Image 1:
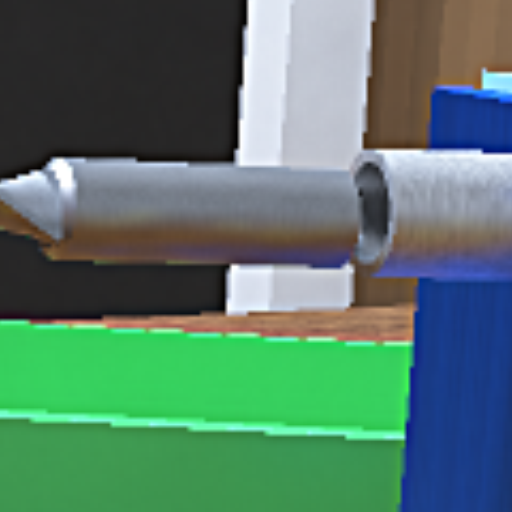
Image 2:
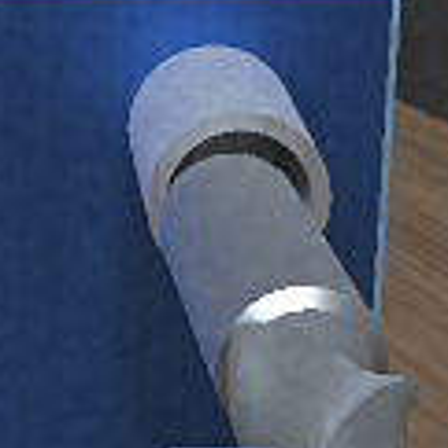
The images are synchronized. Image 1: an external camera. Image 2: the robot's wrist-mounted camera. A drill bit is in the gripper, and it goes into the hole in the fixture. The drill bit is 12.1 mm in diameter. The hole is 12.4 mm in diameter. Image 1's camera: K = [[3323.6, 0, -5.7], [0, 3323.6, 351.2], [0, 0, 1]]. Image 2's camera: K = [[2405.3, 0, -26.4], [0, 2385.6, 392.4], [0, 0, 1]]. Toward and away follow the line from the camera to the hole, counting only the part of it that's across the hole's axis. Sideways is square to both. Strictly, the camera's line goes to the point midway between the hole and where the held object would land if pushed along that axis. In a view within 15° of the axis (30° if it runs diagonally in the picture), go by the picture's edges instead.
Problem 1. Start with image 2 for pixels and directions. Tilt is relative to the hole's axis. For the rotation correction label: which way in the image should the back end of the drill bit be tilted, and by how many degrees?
Left, 2°

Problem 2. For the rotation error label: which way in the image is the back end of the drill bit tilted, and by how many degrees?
Right, 2°

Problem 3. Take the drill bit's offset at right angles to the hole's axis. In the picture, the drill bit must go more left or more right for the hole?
More right

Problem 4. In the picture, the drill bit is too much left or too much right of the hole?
Too much left
